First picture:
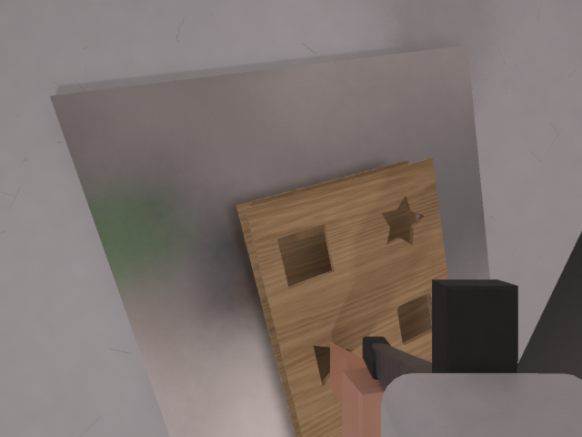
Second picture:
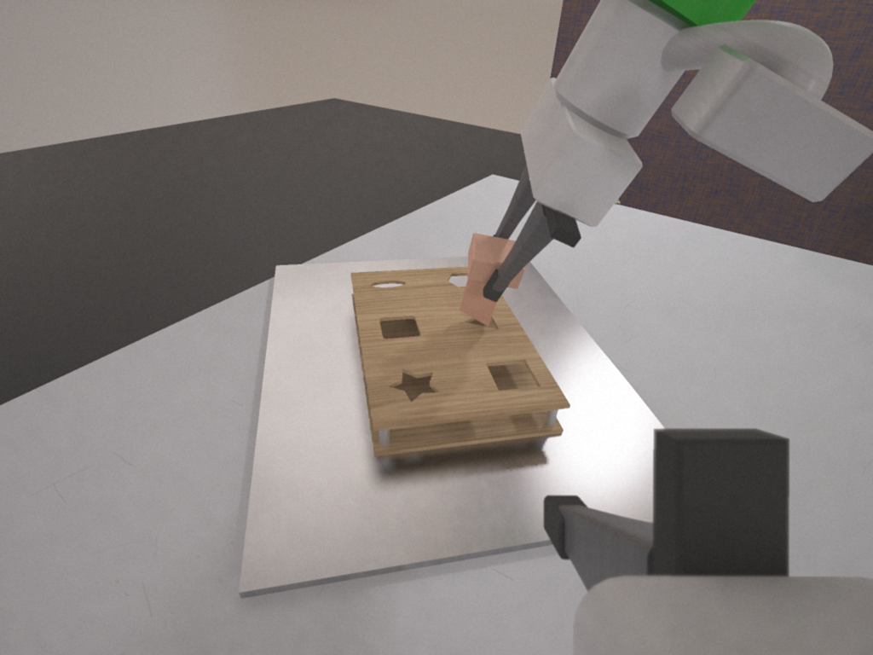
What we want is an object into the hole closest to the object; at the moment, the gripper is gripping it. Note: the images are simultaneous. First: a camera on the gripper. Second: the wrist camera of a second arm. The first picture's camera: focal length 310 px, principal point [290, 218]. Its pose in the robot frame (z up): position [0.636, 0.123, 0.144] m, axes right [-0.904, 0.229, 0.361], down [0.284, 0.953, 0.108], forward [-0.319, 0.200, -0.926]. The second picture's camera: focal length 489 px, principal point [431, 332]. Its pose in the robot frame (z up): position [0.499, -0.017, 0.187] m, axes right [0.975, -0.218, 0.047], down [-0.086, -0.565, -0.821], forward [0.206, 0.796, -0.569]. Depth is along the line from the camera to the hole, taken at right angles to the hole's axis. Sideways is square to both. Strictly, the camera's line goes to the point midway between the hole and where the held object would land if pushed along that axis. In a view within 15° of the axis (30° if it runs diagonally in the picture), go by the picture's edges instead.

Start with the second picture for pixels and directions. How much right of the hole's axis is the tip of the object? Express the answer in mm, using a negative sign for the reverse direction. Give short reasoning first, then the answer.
Tip at [478, 313], hole at [484, 320]
Gap along the axis ≈ 5.0 mm
Pushed straight in, it lands at [477, 320]
Its miss has a component of 6.1 px left
Scale that way ≈ 1.64 px/mm
Offset = 6.1 / 1.64 = 3.7 mm
Answer: -3.7
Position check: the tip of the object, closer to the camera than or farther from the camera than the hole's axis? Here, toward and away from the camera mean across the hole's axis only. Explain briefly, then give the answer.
The second picture: tip at [478, 313], hole at [484, 320]
The first picture: tip at [342, 363], hole at [329, 360]
Let g be the gap along the axis, d the offset away from the second picture's camera, and s the offset to the right in the second picture
s ≈ -3.7 mm
In the second picture it looks 3.6 mm out along the axis: 0.84 g + 0.54 d = 3.6
In the first picture it looks 3.5 mm across the axis (right is positive): -0.72 d - 0.7 s = 3.5
Solving: g = 5.1 mm, d = -1.3 mm
Answer: Closer
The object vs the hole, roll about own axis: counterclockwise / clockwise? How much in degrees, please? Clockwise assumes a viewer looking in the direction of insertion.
15° clockwise
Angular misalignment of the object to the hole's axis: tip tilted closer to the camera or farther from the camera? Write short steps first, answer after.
If it were straight, the object would be seen about 58° from end-on
It's seen about 53° from end-on
Its tail end leans 58 - 53 = 5° closer to the camera, so its tip points farther from the camera
Answer: Farther
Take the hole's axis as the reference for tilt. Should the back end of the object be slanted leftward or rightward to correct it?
It should be slanted leftward.
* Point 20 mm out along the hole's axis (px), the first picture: [353, 386]
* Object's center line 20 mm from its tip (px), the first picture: [362, 386]
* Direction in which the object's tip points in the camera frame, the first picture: [-0.24, 0.00, 0.97]
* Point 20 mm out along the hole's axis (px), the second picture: [487, 292]
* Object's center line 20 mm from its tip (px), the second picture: [486, 287]
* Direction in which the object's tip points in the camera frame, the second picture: [-0.17, 0.74, 0.65]
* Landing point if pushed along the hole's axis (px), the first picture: [337, 357]
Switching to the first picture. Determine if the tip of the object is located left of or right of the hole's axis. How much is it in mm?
3.4 mm right
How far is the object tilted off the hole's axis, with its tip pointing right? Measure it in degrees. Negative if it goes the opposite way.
2
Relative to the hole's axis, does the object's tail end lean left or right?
Left
